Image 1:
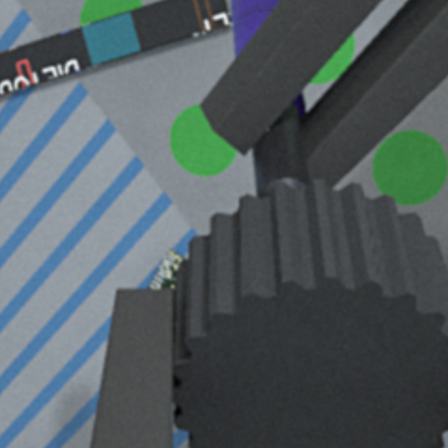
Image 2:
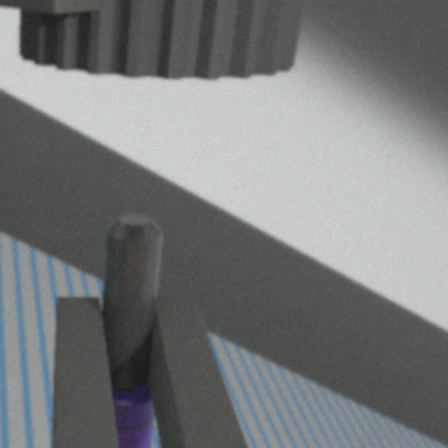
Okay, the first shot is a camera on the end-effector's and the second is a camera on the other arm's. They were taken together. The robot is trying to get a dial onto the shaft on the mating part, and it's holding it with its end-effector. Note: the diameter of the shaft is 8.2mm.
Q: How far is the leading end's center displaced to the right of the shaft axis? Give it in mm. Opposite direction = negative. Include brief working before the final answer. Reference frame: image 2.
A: Leading end at [153, 58], shaft at [134, 219]
Gap along the axis ≈ 22.7 mm
Pushed straight on, it lands at [140, 225]
Its miss has a component of 6.0 px to the right
Scale that way ≈ 7.02 px/mm
Offset = 6.0 / 7.02 = 0.9 mm
=> 0.9
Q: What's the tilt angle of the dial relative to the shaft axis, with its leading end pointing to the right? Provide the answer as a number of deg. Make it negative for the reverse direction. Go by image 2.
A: -1
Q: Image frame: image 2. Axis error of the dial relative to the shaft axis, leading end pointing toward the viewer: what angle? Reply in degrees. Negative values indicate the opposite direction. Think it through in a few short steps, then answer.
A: If it were straight, the dial would be seen about 82° from end-on
It's seen about 83° from end-on
Its back end leans 83 - 82 = 1° away from the viewer, so its leading end points toward the viewer
=> 1
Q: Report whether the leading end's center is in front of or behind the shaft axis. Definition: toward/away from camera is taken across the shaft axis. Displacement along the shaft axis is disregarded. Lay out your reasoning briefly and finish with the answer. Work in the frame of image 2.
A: Image 2: leading end at [153, 58], shaft at [134, 219]
Image 1: leading end at [310, 294], shaft at [285, 208]
Let g be the gap along the axis, d the offset away from image 2's camera, and s the offset to the right in image 2
s ≈ 0.9 mm
In image 2 it looks 20.7 mm out along the axis: 0.95 g + 0.32 d = 20.7
In image 1 it looks 1.7 mm across the axis (right is positive): -0.87 d - 0.49 s = 1.7
Solving: g = 22.6 mm, d = -2.5 mm
=> in front
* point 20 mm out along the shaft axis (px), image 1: [296, 295]
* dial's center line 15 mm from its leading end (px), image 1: [318, 375]
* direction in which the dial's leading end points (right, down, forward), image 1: [0.00, -0.65, 0.76]
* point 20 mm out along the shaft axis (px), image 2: [145, 76]
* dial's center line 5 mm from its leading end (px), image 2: [156, 17]
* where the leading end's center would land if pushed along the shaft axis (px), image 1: [295, 196]
